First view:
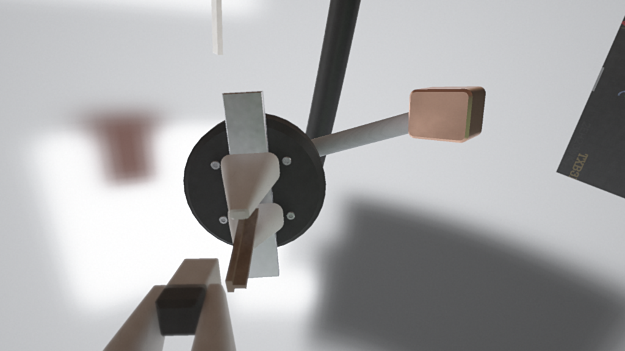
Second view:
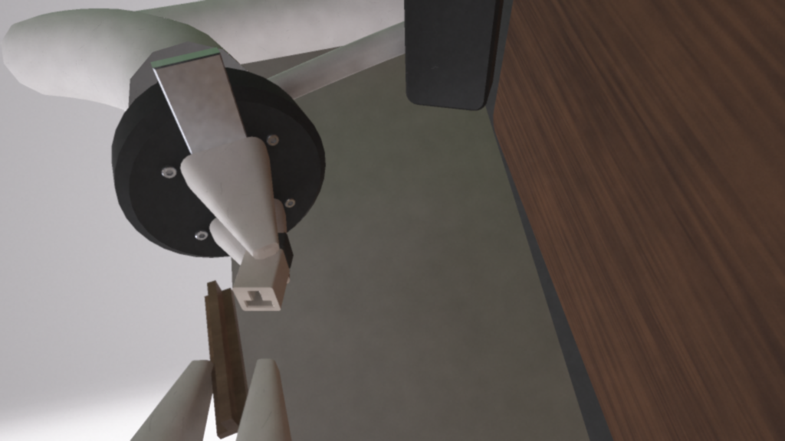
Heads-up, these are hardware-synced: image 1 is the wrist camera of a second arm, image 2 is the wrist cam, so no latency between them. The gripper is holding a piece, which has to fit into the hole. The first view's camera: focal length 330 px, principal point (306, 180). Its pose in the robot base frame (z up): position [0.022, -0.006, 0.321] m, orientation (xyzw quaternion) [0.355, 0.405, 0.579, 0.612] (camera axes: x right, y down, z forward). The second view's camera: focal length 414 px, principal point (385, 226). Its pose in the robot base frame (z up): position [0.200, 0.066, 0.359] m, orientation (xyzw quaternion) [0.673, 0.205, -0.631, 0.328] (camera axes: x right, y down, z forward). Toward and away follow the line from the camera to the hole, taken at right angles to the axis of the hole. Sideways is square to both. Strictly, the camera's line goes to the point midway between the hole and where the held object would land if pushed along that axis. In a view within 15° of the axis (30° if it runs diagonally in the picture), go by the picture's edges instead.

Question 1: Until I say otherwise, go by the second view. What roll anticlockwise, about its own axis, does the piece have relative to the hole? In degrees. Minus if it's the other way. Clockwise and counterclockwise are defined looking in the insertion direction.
+2

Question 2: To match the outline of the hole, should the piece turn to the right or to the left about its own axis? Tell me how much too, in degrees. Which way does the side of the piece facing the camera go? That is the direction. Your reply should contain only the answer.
2 deg right

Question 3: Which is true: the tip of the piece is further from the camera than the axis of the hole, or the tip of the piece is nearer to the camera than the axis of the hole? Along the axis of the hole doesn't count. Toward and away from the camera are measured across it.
Nearer

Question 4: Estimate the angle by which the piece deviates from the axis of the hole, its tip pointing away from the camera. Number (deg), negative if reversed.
+11

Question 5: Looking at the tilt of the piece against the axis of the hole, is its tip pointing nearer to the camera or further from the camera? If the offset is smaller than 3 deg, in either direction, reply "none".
Further

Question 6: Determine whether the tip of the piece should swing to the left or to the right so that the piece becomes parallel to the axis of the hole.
Right

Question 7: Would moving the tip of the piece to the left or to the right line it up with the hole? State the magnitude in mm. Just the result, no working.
12.4 mm right

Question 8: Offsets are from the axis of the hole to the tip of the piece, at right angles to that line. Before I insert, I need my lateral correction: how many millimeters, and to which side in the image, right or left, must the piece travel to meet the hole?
12.4 mm, right
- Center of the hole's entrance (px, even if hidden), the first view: (202, 273)
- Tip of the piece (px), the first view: (236, 287)
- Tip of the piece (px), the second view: (216, 289)
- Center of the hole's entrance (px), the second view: (257, 299)
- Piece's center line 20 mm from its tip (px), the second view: (222, 345)
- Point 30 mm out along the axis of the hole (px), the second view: (230, 392)
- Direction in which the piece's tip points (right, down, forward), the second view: [-0.36, -0.64, 0.68]
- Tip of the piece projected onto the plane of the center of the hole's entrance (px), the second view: (220, 279)
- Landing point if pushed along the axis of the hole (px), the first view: (234, 293)
